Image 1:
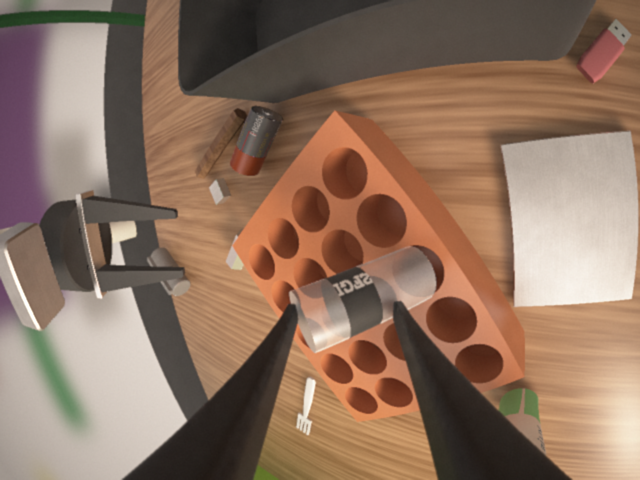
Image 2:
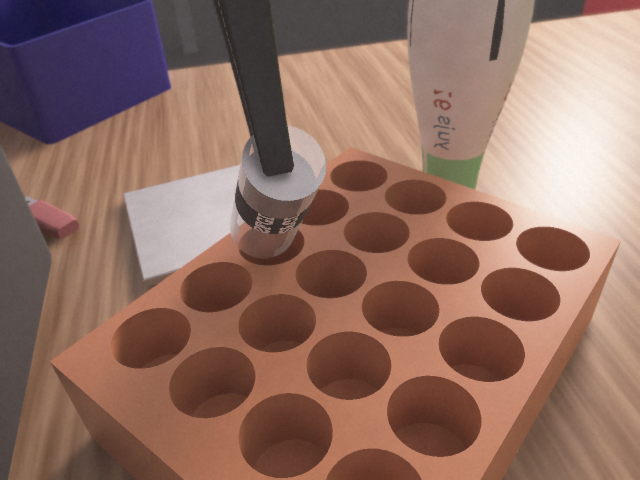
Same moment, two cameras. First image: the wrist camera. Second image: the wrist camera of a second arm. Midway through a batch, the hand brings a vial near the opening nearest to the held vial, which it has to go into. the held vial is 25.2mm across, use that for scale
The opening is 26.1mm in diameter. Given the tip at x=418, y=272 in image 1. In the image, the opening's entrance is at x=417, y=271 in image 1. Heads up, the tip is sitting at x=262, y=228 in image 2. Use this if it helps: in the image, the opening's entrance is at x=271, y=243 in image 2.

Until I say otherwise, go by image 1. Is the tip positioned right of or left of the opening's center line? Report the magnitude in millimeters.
2 mm right
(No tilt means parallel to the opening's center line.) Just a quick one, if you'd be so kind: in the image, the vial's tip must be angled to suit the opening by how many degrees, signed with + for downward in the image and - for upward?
+11.0°
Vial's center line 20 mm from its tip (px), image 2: x=269, y=208
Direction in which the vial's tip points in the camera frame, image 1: [0.91, -0.30, 0.30]
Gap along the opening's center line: 6 mm
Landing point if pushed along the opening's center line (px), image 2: x=264, y=241
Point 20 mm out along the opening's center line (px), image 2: x=265, y=201
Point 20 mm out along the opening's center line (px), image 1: x=403, y=289
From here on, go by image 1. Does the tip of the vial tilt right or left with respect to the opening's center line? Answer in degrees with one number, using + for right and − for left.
31.6
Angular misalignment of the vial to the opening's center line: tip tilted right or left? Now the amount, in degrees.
31.6 degrees right
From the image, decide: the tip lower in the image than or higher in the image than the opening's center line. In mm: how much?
3 mm higher
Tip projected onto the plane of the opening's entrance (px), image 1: x=422, y=267
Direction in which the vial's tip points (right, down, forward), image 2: [-0.21, 0.34, 0.92]
